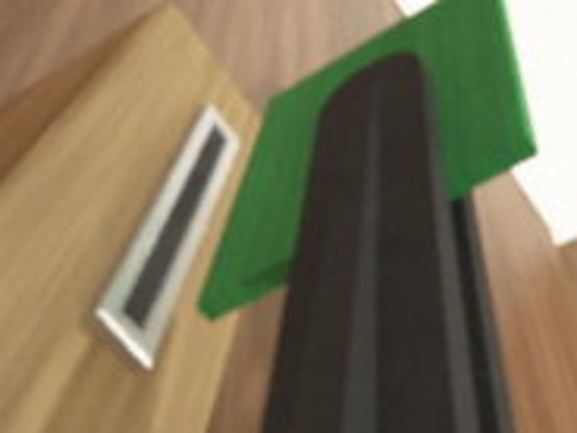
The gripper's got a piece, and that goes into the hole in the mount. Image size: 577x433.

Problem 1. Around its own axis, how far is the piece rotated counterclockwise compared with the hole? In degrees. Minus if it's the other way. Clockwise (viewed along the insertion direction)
+3
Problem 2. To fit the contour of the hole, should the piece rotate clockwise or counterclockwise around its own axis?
clockwise
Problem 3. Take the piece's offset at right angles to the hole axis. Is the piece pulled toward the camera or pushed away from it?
pulled
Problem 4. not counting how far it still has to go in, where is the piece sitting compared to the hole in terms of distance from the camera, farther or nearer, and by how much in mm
nearer, 2.0 mm
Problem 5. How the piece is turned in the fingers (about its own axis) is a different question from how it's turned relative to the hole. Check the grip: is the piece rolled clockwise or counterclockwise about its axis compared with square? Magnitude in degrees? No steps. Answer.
2° clockwise
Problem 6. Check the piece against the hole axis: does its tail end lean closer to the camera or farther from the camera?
closer
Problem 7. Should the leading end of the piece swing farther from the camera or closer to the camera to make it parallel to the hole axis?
closer
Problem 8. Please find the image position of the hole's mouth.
[186, 207]
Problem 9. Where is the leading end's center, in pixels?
[244, 190]
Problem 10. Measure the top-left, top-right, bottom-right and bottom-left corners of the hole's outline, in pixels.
[215, 121], [228, 137], [143, 332], [124, 310]
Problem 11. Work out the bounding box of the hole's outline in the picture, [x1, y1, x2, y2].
[124, 121, 228, 332]
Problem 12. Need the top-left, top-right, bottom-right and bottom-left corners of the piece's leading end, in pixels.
[268, 99], [279, 112], [209, 323], [193, 307]
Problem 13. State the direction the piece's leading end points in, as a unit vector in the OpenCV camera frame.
[-0.83, 0.47, 0.30]
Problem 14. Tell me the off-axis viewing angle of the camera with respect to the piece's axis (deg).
61
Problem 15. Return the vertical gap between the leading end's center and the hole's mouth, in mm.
10.7
